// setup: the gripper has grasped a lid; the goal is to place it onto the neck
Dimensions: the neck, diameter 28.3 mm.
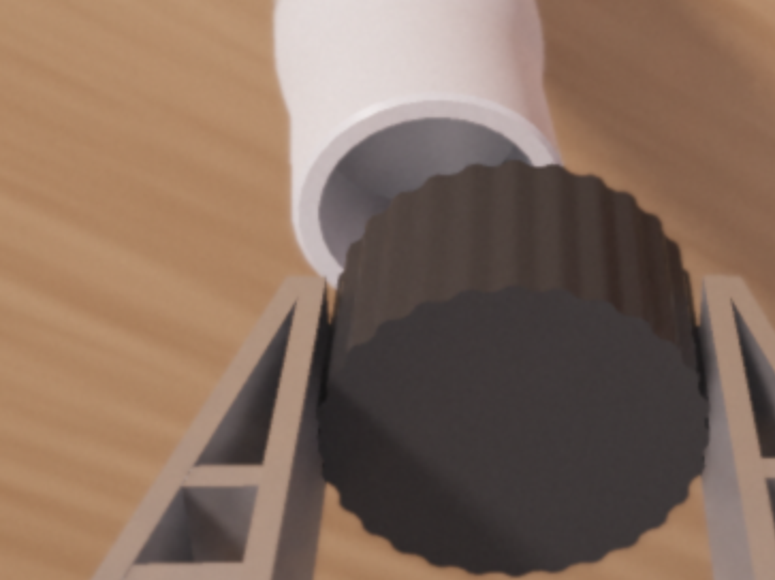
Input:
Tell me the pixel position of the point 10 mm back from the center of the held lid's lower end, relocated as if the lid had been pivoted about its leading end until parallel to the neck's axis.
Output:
[529, 378]
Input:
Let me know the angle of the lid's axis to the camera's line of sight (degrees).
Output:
38
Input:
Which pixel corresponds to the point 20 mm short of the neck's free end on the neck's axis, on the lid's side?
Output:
[450, 337]
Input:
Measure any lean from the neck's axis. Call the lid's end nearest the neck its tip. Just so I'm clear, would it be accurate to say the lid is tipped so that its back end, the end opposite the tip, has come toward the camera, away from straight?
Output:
Yes
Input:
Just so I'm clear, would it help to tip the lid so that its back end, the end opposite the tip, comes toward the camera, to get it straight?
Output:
No
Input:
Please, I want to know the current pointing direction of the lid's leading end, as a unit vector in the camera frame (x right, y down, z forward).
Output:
[-0.08, -0.57, 0.82]
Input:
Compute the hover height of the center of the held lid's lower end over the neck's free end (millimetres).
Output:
17
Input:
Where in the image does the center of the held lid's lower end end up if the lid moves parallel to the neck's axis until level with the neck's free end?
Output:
[496, 207]
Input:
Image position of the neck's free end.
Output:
[433, 212]
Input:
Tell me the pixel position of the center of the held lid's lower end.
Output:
[516, 308]
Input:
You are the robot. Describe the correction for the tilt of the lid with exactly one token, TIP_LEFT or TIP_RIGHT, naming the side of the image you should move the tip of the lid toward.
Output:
TIP_LEFT
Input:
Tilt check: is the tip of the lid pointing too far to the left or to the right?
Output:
right
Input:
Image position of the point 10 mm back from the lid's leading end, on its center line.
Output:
[515, 377]
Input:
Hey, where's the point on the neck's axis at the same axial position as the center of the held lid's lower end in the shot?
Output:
[447, 314]
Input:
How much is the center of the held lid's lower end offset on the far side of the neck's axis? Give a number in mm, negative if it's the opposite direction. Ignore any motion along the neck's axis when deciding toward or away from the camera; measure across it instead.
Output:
1
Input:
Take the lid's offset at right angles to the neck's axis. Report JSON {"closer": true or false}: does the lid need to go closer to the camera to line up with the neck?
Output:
{"closer": true}
